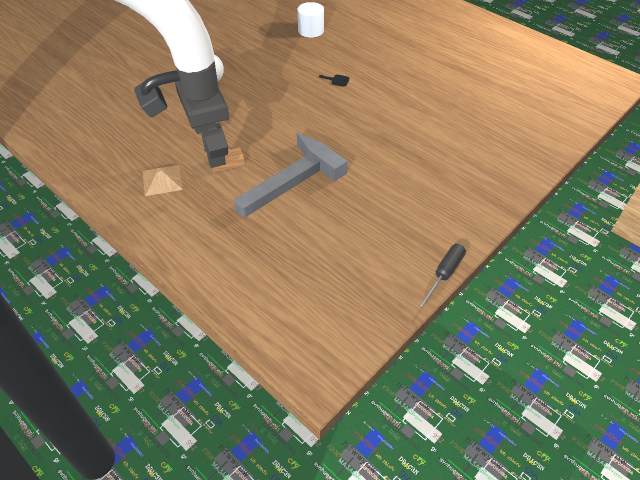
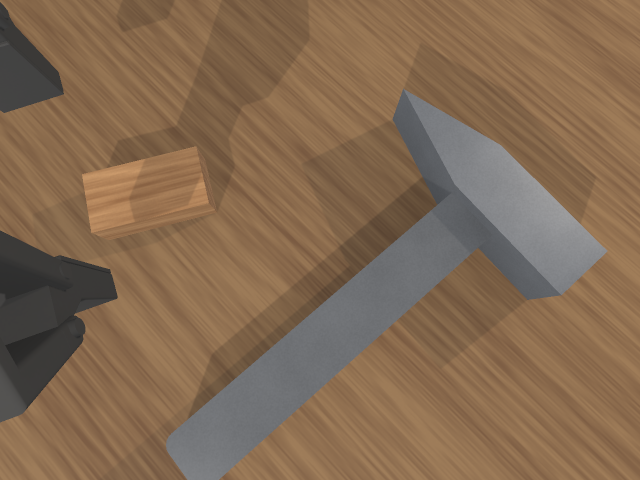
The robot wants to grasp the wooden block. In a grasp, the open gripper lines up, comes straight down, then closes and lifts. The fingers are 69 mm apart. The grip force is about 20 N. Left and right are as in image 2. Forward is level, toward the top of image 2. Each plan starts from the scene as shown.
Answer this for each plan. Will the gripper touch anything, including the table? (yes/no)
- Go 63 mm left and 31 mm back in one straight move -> no
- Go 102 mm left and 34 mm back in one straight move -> no
